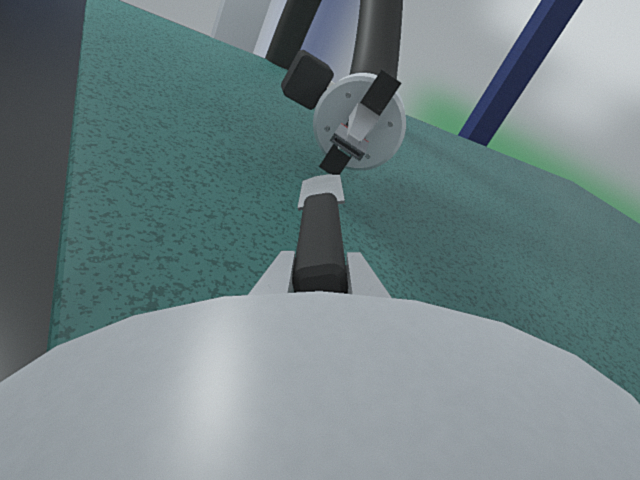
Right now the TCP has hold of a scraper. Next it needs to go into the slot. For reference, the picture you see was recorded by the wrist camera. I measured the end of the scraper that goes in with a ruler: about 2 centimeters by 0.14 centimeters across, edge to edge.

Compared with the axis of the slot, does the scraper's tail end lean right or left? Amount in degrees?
9.1° right

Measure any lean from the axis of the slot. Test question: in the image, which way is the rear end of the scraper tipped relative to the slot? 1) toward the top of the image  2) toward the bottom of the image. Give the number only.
1

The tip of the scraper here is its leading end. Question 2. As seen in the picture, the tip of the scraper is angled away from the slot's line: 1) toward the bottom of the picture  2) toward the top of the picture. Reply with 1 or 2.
1

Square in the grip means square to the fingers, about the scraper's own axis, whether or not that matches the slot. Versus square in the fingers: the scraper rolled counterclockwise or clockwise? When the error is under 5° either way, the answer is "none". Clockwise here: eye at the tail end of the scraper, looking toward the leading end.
counterclockwise

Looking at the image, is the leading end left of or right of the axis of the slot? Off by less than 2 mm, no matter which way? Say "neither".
left

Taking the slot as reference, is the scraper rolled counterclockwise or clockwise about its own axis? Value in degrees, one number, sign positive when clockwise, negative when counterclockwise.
-41.6

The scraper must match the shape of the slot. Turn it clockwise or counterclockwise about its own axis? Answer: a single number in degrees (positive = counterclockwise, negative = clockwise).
-41.6
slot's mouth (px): (347,147)
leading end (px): (321,176)
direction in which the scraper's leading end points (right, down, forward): [-0.01, -0.35, 0.94]
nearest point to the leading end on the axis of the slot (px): (333,175)
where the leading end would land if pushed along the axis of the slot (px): (337,147)
